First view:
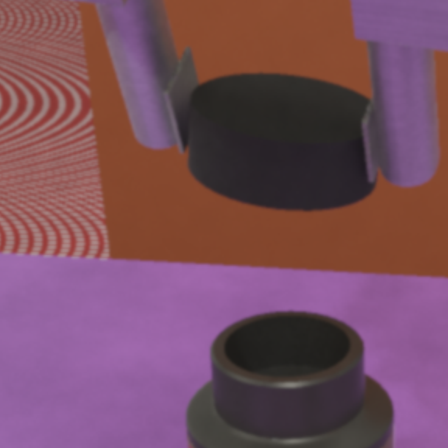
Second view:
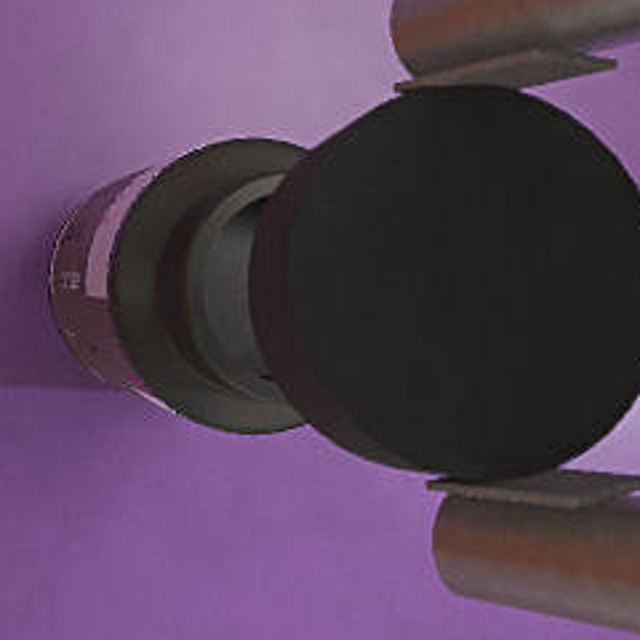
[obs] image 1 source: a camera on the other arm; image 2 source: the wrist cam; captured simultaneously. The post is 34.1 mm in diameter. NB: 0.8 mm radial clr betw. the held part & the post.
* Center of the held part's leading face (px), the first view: (282, 172)
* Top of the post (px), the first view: (287, 345)
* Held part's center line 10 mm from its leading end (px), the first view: (286, 125)
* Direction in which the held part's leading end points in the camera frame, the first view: [-0.13, 0.82, 0.56]
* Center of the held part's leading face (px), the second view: (419, 290)
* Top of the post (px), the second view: (296, 287)
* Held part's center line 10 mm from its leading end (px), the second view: (462, 280)
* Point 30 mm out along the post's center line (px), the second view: (390, 290)
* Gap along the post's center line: 40 mm
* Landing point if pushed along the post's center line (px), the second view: (286, 286)
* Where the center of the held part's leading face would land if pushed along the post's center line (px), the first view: (290, 342)

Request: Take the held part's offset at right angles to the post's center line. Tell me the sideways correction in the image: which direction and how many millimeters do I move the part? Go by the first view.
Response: Left, 1 mm

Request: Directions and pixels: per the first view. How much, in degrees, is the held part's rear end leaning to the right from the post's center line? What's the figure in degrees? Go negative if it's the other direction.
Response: +7

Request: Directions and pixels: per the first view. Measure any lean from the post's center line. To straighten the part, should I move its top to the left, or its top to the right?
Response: Top to the left

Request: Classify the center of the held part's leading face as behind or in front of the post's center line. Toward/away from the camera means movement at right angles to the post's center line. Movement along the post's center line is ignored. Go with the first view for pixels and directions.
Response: Behind

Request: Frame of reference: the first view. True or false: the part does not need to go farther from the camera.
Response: True

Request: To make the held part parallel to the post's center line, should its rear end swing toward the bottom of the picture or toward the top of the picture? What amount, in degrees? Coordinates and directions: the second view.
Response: 6° down

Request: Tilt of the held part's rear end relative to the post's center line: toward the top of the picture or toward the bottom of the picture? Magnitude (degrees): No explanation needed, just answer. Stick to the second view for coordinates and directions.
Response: 6° up
